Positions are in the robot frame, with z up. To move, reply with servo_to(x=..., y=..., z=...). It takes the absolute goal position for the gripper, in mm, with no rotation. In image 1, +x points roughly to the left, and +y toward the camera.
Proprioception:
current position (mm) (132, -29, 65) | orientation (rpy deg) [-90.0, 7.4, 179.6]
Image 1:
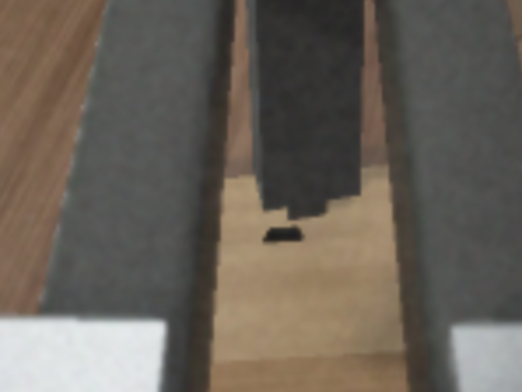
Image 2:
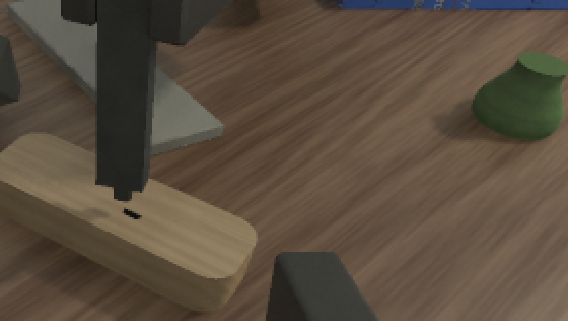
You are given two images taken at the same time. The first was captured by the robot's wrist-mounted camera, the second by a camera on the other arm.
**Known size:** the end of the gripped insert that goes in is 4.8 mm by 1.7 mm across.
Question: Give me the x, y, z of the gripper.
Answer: (132, -29, 65)
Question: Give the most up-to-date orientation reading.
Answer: [-90.0, 7.4, 179.6]
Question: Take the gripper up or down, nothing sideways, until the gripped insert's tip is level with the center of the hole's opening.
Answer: servo_to(x=132, y=-29, z=62)
